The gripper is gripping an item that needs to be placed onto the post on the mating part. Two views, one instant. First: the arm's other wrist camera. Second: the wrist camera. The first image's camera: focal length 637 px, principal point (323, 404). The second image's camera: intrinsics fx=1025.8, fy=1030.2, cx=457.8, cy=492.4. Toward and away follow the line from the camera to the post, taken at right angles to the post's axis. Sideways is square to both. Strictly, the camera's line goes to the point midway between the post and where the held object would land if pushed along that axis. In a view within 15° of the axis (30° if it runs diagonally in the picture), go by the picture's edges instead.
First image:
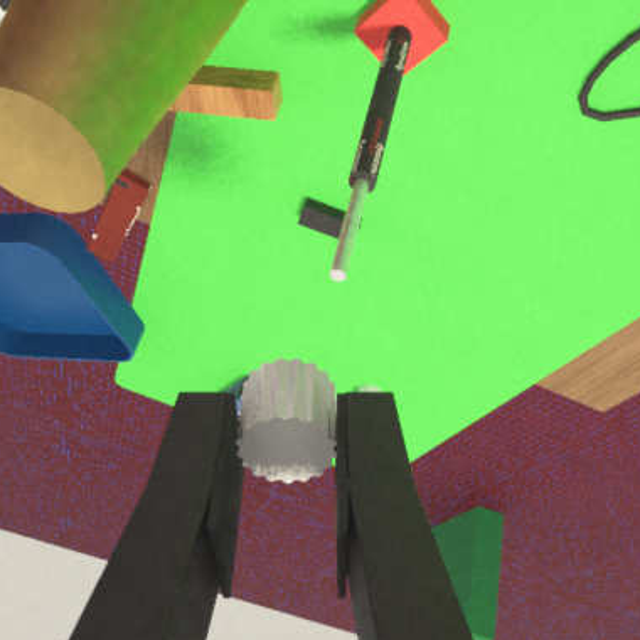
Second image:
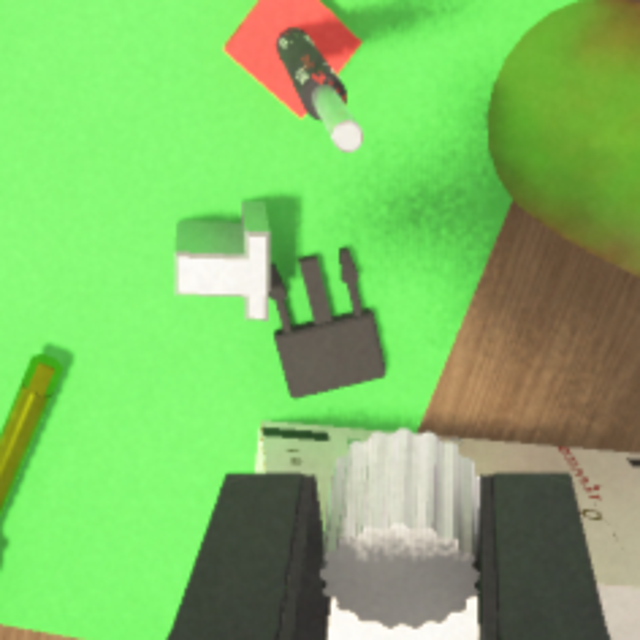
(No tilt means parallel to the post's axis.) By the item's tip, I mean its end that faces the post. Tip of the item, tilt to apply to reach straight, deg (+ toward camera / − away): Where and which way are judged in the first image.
17°
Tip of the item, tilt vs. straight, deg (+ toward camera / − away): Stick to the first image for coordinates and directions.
-17°
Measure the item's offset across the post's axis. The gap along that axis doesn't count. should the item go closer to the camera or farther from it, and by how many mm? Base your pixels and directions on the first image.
farther from the camera, 33.5 mm
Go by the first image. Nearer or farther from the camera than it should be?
nearer
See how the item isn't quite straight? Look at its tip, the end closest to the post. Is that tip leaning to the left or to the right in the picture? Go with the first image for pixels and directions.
Left
